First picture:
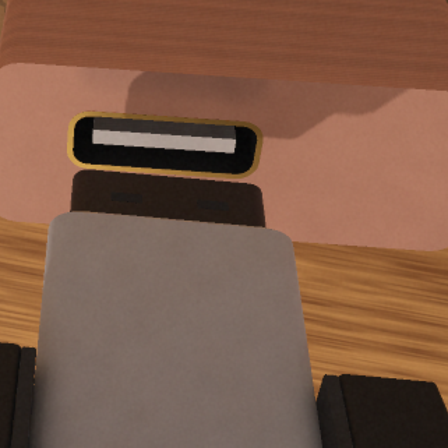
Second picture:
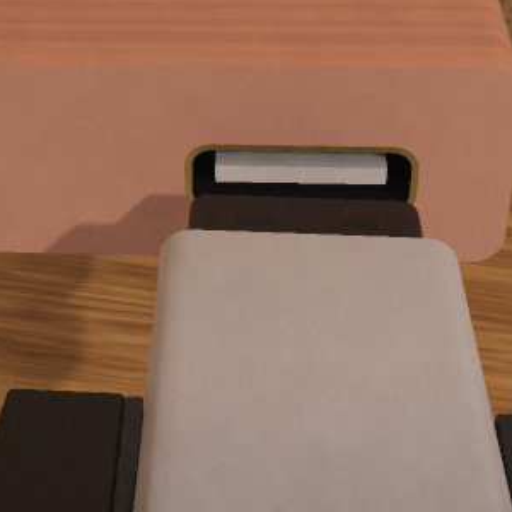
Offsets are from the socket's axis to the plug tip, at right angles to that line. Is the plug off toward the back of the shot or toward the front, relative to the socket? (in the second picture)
Toward the front
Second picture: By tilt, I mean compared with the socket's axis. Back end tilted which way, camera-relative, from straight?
Toward the camera.
